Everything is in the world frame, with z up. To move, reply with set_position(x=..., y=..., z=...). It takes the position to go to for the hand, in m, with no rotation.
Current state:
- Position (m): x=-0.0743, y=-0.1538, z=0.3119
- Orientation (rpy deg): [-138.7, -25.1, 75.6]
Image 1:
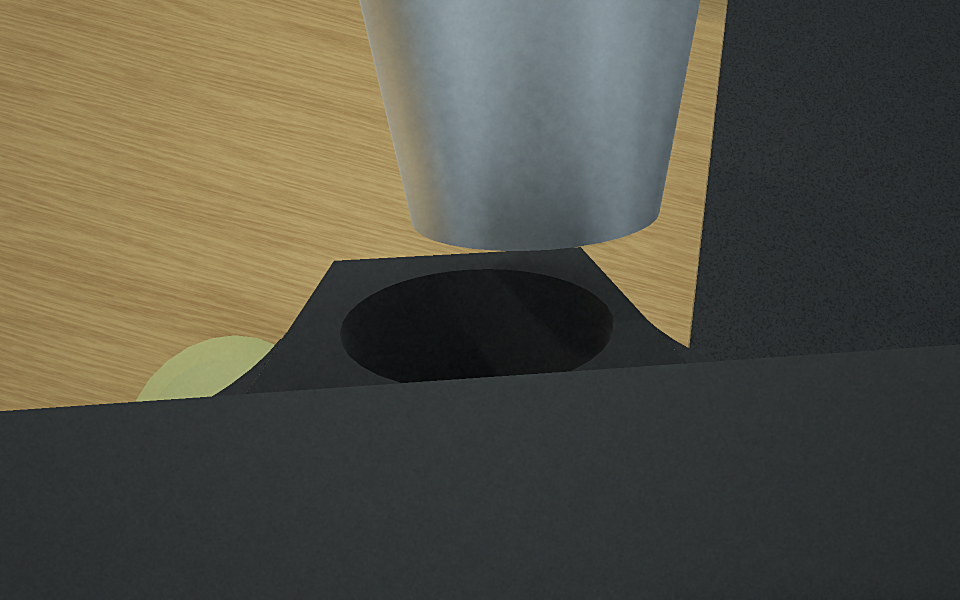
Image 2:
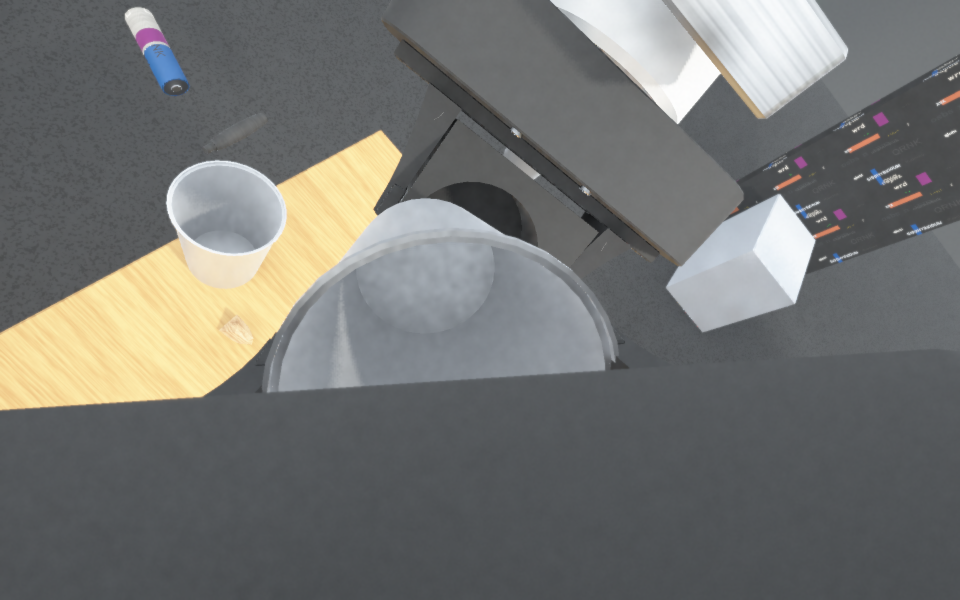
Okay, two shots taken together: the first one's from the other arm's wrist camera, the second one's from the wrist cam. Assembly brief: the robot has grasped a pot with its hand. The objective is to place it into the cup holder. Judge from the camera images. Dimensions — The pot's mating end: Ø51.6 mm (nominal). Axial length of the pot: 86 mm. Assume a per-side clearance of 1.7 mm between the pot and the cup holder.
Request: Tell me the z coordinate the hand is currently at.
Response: 0.3119
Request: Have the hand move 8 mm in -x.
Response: set_position(x=-0.0823, y=-0.1538, z=0.3119)
